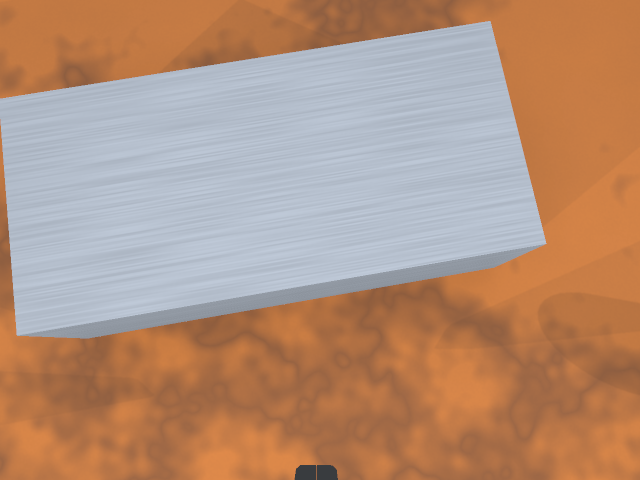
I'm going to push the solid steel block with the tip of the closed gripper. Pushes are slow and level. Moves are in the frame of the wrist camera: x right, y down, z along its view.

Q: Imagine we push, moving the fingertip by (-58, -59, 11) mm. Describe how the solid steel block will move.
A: It slides, and turns clockwise by about 20° (seen from above).

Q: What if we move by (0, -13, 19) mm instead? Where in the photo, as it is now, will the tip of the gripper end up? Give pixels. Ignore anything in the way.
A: (316, 399)
